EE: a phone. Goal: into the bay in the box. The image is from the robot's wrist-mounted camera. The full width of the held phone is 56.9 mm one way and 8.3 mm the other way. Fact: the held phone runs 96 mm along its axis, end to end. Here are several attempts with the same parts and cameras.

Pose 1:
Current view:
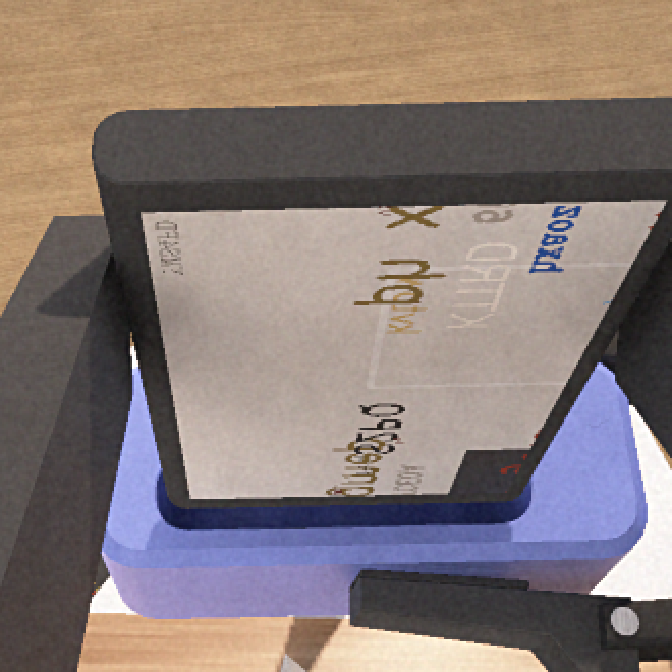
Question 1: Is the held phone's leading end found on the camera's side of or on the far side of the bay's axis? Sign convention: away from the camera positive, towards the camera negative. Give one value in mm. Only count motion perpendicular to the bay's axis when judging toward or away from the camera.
0

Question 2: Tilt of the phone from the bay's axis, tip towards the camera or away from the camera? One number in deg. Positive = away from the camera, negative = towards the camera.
0
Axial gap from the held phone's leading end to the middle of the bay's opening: 4 mm

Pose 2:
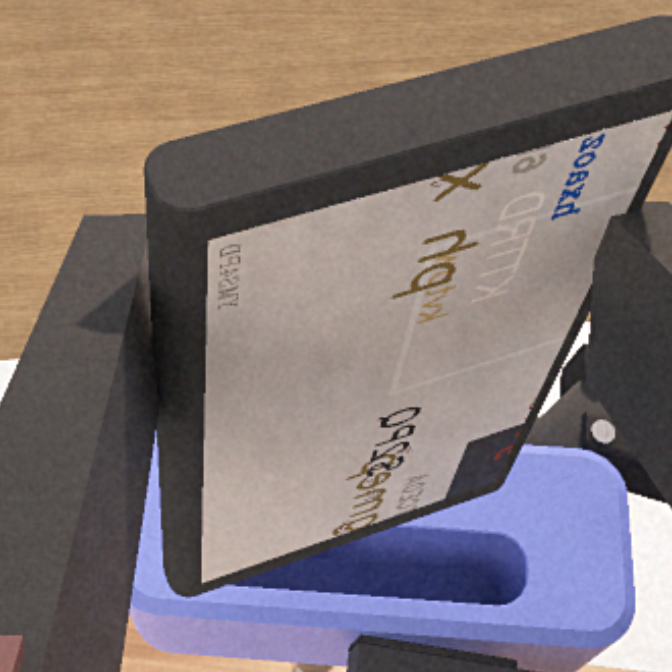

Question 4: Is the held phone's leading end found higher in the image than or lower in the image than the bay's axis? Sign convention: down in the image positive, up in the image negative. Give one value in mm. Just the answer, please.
0

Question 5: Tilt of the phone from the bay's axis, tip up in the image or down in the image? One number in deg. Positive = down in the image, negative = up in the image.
7

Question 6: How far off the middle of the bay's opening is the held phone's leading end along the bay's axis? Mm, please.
Can't tell exactly from nearly end-on: roughly 8 to 31 mm. A look from the side would settle it.

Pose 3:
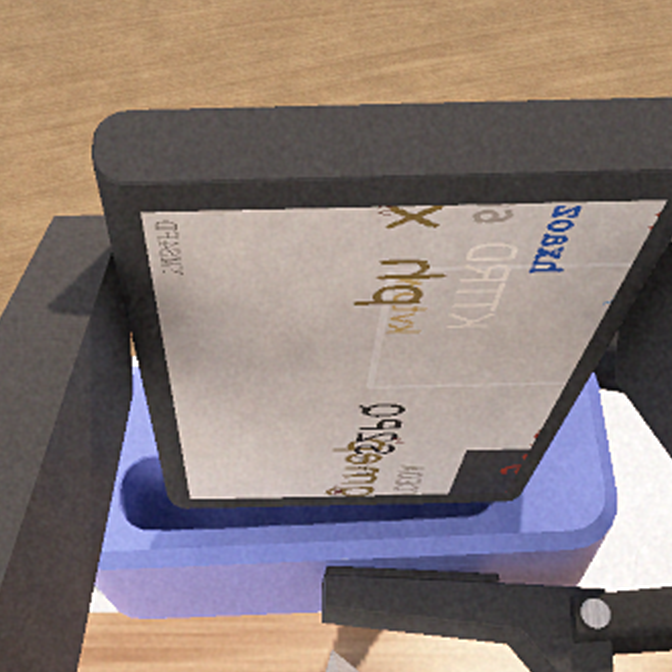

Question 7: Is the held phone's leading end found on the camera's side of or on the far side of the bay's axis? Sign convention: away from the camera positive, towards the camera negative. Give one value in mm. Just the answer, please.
-1
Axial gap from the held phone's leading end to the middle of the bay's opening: 3 mm

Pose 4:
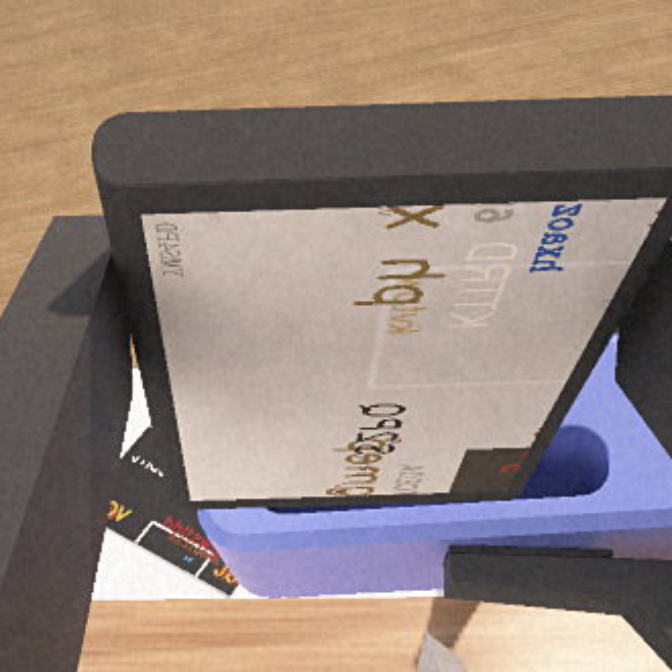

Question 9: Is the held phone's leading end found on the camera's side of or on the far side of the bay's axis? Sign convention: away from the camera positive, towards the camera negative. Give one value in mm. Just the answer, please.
-6
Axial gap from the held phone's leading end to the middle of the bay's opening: 18 mm
